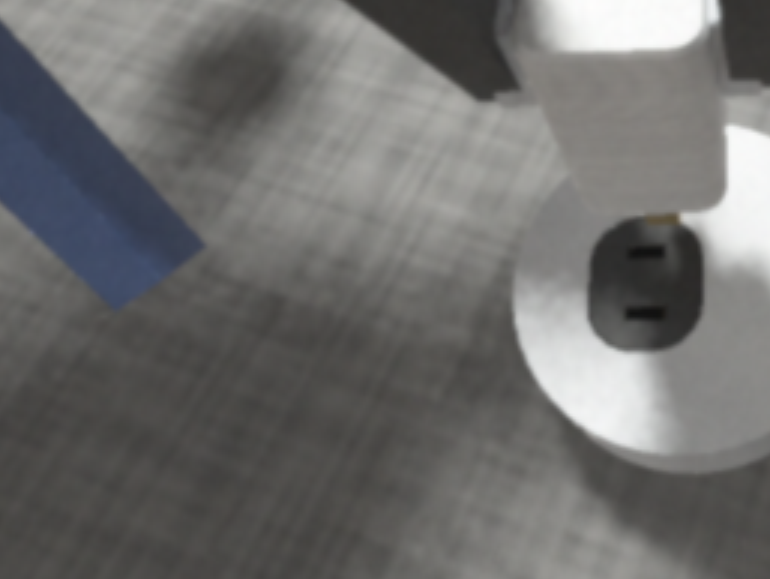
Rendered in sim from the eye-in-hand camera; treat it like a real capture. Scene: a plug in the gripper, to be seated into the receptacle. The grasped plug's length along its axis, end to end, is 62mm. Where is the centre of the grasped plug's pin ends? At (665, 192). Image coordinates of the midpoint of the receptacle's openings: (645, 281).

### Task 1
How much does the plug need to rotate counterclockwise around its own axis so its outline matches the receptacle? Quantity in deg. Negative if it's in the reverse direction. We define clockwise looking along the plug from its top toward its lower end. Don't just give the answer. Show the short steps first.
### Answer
Across its lower end, its midline runs from (649, 193) to (682, 191)
Matched to the receptacle, that would run from (649, 193) to (682, 191)
So it's rolled about 0°
=> 0
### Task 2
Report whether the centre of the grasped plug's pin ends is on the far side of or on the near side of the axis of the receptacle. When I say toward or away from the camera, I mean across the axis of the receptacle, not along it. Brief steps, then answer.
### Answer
Lower end at (665, 192), receptacle at (645, 281)
Gap along the axis ≈ 10.9 mm
Pushed straight in, it lands at (672, 216)
Its miss has a component of 52.7 px to the far side
Scale that way ≈ 4.55 px/mm
Offset = 52.7 / 4.55 = 11.6 mm
=> far side
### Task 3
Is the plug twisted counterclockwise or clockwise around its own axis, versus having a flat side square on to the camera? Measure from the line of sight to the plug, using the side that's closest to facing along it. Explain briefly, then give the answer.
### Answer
Across its lower end, its midline runs from (649, 193) to (682, 191)
Square to the camera, that would run from (649, 196) to (681, 188)
So it's rolled about 14° clockwise
=> clockwise
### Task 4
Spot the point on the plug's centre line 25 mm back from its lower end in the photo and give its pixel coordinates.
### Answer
(648, 125)
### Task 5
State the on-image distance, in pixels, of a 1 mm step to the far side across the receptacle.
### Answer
4.7
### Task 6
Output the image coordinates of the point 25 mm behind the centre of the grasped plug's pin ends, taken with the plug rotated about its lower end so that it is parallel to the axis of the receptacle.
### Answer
(647, 125)
